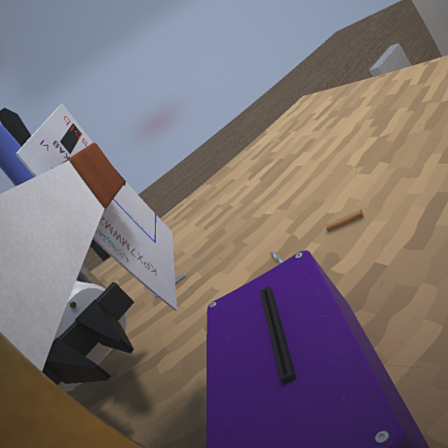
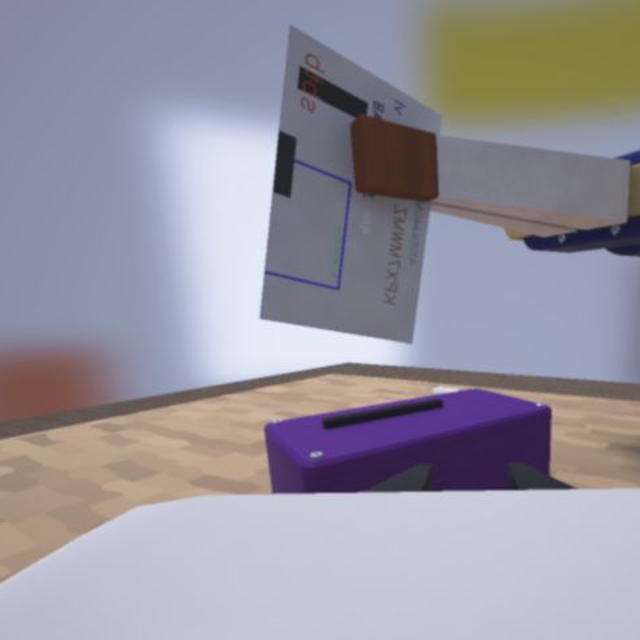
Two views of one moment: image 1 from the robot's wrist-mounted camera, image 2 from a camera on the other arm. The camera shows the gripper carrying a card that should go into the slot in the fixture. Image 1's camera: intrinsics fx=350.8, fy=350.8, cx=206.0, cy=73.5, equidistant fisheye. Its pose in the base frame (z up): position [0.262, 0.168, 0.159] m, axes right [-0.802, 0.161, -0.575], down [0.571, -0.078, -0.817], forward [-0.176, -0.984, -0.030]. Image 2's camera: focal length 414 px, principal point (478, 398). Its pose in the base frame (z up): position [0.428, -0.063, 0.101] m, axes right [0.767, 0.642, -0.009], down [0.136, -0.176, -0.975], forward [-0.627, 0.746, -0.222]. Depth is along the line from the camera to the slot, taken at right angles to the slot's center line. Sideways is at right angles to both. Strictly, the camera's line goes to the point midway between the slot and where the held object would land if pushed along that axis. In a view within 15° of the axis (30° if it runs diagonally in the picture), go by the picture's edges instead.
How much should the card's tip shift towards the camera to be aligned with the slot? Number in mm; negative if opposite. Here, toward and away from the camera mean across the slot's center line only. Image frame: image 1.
+35
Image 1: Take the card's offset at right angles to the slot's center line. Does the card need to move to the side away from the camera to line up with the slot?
No
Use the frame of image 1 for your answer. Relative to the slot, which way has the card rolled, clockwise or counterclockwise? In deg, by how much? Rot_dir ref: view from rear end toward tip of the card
0 degrees
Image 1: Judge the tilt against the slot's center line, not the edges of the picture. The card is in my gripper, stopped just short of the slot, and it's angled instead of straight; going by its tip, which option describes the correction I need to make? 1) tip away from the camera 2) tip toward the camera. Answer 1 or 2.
2
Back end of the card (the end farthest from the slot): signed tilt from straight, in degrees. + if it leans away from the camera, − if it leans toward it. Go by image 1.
-11°
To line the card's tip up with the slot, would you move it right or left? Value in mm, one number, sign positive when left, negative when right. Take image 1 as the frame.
-14
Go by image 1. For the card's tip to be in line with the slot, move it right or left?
right
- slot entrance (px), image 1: (273, 327)
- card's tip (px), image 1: (173, 267)
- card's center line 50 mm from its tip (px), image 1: (100, 193)
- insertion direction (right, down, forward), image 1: [0.58, 0.82, 0.03]
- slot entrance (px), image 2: (387, 408)
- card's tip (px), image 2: (344, 333)
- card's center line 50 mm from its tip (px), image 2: (361, 186)
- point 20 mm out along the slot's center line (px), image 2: (384, 364)
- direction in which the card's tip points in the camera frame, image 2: [-0.14, 0.99, 0.08]
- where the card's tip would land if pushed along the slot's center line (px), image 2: (352, 433)
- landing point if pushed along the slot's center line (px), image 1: (219, 314)
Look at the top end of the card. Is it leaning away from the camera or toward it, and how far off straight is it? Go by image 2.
Away from the camera, 6 degrees
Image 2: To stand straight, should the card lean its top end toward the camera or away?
toward
